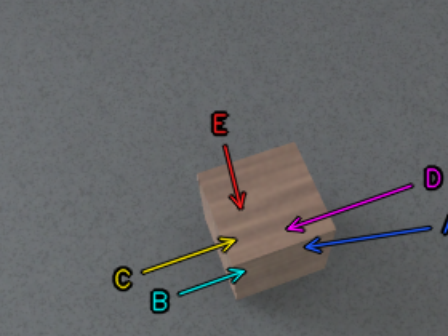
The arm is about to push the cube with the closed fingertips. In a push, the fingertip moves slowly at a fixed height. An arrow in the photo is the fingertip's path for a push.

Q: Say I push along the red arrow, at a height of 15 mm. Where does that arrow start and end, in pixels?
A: From [225, 146] to [240, 207]

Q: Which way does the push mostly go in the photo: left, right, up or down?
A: down

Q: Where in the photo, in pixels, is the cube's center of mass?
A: [264, 223]

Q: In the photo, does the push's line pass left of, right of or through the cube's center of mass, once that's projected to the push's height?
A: Left of it

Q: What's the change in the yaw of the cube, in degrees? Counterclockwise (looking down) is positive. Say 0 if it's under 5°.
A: 13
